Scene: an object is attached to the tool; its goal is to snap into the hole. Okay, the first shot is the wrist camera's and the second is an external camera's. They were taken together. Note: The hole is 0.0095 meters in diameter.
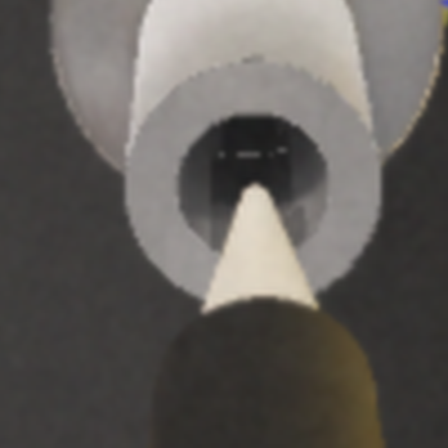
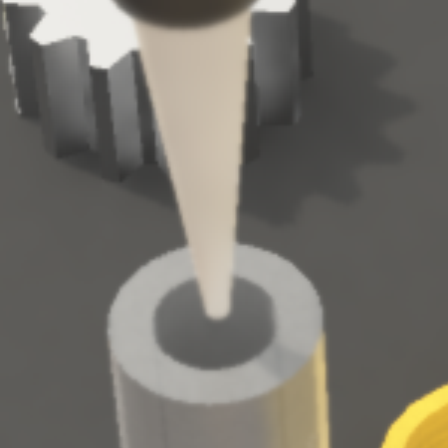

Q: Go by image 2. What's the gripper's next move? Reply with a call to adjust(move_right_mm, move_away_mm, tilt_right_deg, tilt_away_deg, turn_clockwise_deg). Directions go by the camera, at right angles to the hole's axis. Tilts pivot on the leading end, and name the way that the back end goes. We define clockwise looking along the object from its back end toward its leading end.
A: adjust(-0.2, 0.2, 0, 0, 0)
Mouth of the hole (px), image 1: (253, 187)
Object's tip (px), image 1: (255, 199)
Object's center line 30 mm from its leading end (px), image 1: (262, 375)
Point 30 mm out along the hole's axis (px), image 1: (260, 362)
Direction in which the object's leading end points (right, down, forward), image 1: [0.00, -0.42, 0.91]
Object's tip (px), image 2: (217, 309)
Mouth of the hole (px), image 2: (215, 321)
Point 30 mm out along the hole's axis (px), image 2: (190, 28)
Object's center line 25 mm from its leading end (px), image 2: (195, 65)
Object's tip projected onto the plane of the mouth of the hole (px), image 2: (218, 323)
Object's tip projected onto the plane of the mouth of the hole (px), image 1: (255, 192)
